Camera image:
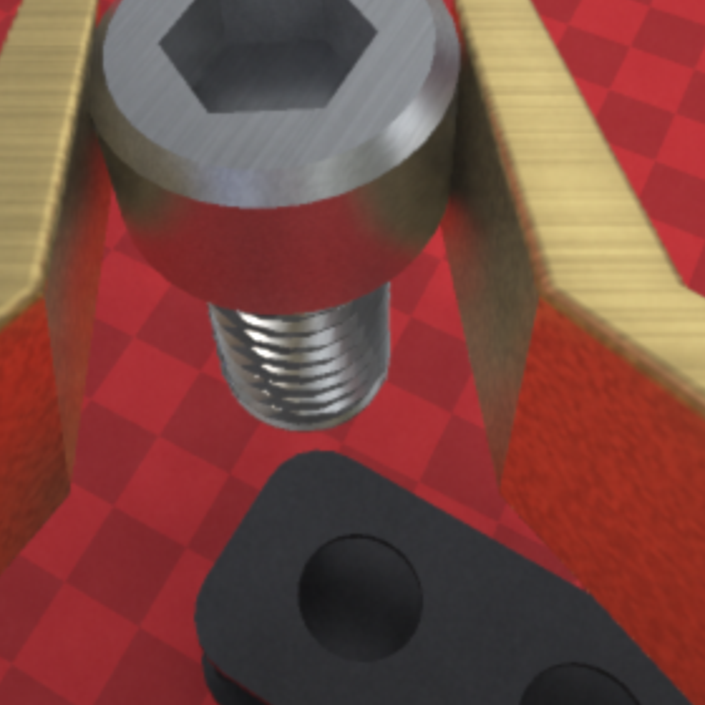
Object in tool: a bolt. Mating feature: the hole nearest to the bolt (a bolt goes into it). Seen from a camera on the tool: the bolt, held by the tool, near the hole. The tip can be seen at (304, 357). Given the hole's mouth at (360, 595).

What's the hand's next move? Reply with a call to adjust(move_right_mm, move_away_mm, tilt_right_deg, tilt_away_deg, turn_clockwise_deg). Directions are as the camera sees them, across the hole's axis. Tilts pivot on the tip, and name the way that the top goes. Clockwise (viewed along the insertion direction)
adjust(8.8, -0.8, 4, 1, 0)
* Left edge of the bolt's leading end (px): (229, 350)
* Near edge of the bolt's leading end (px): (295, 429)
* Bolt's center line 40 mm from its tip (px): (271, 75)
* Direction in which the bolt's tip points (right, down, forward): [0.10, 0.63, 0.77]
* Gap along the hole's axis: 62 mm
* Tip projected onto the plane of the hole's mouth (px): (295, 580)
